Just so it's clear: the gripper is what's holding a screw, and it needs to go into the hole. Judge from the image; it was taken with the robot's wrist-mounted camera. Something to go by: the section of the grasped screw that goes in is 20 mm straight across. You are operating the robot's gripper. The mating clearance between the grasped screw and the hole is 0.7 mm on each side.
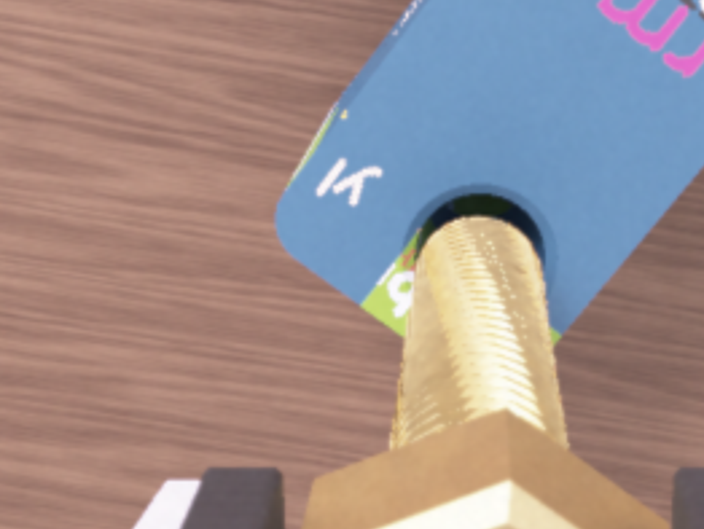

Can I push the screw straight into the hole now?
Yes. It's lined up and straight, so slide it straight in.
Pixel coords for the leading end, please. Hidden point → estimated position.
(478, 275)
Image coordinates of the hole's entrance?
(479, 260)
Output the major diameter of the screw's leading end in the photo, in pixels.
116
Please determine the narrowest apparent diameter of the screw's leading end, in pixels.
110
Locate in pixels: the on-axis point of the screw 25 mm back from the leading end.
(478, 328)
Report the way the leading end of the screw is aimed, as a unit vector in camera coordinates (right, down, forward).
[0.00, -0.27, 0.96]
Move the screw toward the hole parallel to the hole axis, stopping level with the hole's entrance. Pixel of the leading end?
(478, 258)
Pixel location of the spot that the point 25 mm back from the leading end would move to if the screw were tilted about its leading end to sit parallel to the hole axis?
(478, 328)
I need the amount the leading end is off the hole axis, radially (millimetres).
0.4
